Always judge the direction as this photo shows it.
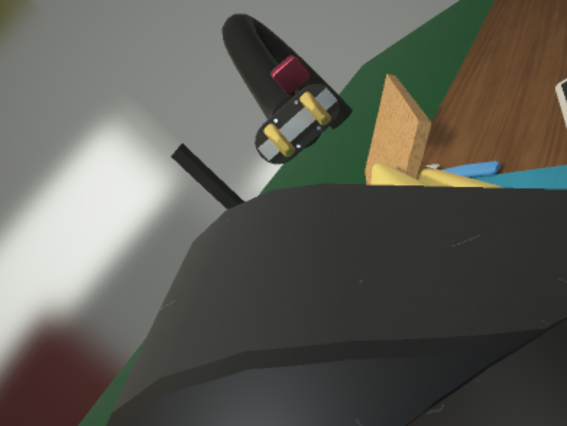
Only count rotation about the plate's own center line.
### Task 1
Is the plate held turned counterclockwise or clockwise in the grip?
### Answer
clockwise
